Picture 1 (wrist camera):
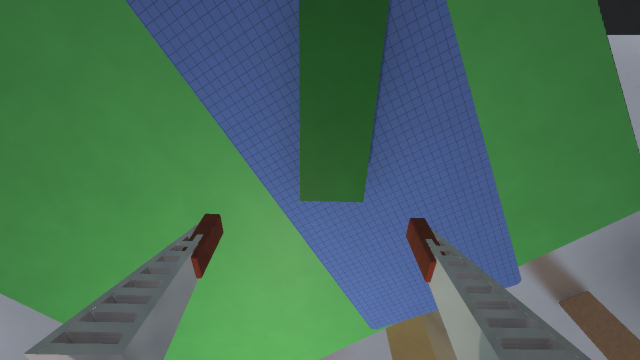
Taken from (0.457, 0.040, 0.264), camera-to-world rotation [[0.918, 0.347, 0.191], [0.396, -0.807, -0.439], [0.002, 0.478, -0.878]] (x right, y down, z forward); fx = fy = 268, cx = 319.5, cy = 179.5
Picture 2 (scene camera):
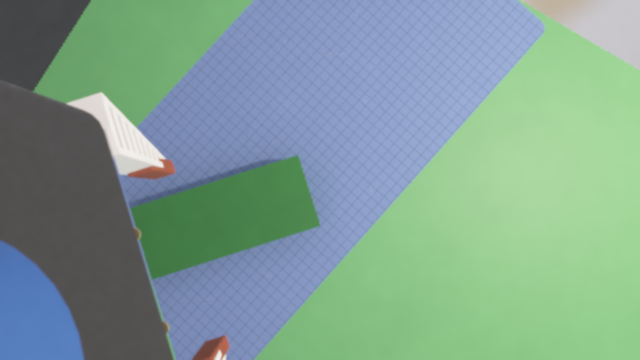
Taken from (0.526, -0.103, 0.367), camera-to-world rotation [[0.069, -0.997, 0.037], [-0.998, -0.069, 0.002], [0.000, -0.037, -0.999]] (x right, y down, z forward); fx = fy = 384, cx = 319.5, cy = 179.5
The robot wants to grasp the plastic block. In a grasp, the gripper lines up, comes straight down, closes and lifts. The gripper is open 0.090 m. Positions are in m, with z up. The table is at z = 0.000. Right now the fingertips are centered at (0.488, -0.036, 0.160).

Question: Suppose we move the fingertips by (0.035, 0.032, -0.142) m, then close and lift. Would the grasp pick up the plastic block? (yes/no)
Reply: no

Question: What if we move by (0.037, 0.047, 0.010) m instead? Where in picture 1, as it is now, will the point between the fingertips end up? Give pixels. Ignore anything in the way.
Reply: (444, 184)

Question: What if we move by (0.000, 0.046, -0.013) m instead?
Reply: (355, 133)

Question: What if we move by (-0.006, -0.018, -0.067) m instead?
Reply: (299, 183)

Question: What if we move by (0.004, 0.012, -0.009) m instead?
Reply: (332, 200)

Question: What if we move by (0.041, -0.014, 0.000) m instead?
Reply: (375, 267)

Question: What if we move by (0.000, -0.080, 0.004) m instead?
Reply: (263, 325)
